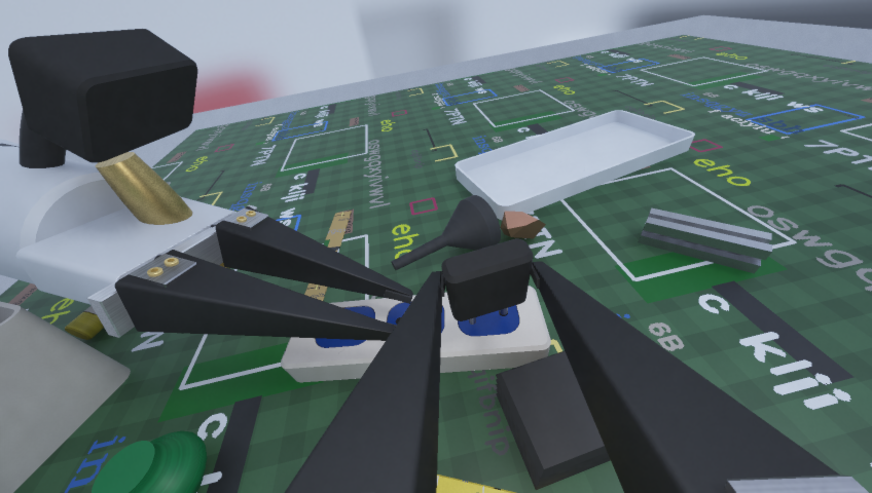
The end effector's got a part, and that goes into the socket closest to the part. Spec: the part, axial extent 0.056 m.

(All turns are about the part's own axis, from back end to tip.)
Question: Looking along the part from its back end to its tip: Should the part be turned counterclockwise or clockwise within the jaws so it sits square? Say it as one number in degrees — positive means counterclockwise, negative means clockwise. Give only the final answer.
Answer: -13
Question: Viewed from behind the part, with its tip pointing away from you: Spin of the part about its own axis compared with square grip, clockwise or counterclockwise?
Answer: counterclockwise
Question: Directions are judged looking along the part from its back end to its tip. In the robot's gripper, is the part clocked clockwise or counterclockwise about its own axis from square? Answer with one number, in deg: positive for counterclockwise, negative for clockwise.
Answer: 13
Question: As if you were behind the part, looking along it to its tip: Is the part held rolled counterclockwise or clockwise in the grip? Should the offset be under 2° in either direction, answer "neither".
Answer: counterclockwise
